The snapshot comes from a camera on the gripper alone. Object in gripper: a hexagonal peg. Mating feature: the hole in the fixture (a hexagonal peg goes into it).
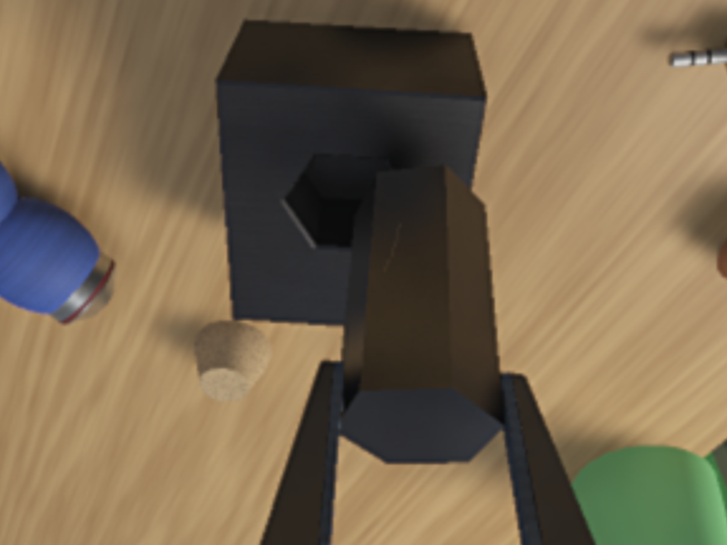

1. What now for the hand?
Swing the hexagonal peg's back end 9 deg nearer to the camera, pivoting on its tip. Turn it 14 deg clockwise, as seen from its back end. Shift the hexagonal peg 0.0148 m to the left and 0.0066 m further from the camera. Then push it straight in.

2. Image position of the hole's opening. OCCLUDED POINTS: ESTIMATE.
[348, 205]

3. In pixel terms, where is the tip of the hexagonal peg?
[419, 210]

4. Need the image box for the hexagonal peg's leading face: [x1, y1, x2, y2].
[357, 166, 482, 249]

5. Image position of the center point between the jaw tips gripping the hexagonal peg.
[421, 374]

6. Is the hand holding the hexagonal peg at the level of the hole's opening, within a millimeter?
no

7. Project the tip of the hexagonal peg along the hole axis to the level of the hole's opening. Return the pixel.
[417, 181]

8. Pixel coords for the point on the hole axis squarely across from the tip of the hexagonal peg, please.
[345, 234]
